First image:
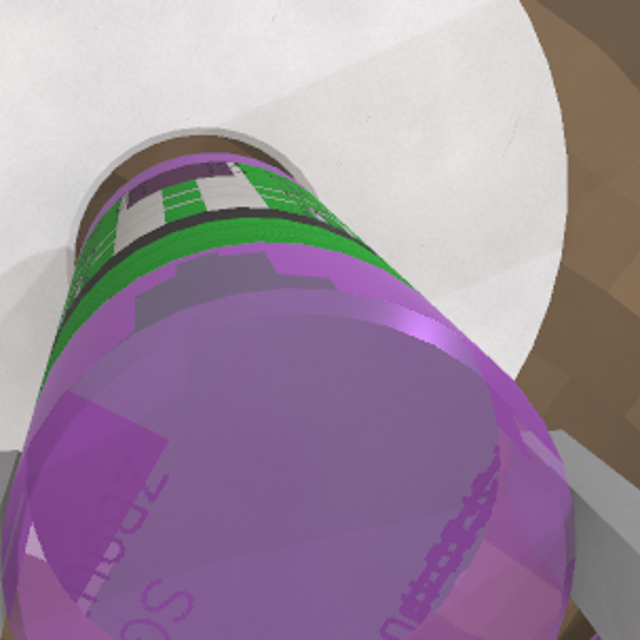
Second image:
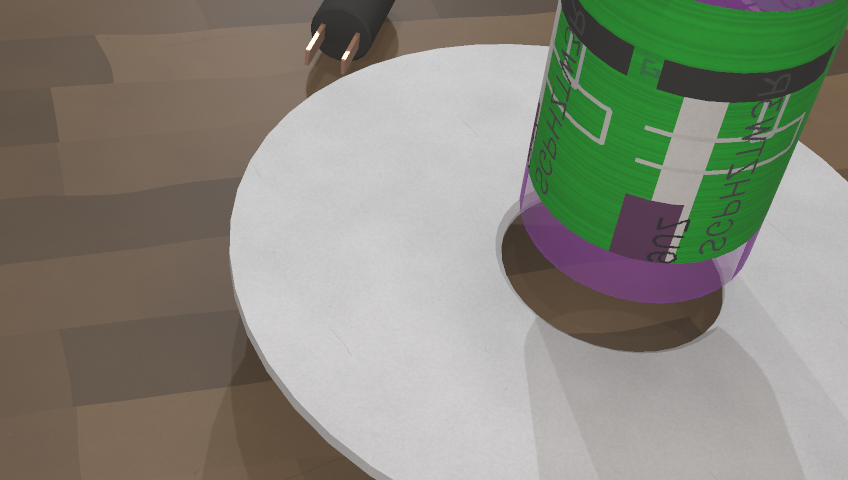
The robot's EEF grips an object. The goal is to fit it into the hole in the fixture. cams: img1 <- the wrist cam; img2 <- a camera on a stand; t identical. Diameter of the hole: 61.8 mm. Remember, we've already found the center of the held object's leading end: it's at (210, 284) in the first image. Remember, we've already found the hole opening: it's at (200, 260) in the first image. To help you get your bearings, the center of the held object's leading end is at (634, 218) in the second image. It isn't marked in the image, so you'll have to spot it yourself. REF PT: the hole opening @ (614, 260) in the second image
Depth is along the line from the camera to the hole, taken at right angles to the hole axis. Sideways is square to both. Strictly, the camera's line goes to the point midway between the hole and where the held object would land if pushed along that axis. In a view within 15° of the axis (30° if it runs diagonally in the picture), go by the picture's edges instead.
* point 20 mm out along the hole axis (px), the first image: (213, 283)
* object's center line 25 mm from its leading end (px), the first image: (220, 318)
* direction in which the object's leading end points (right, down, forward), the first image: [-0.01, -0.17, 0.98]
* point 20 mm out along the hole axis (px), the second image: (633, 206)
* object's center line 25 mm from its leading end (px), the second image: (655, 147)
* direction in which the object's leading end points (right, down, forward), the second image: [-0.08, 0.67, 0.73]
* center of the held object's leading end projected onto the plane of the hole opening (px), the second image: (618, 263)
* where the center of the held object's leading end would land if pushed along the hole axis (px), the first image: (199, 265)
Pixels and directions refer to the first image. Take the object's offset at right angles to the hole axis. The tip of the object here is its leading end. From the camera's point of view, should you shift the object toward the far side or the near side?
The near side
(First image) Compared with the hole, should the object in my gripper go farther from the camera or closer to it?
It should go closer to the camera.
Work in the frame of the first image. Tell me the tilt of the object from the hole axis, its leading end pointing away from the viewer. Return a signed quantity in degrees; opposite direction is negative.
+3
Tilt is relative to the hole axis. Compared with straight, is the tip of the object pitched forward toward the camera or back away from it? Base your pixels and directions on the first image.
The tip is pitched back away from the camera.
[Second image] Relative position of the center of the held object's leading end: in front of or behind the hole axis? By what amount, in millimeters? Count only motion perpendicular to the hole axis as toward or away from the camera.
1 mm in front
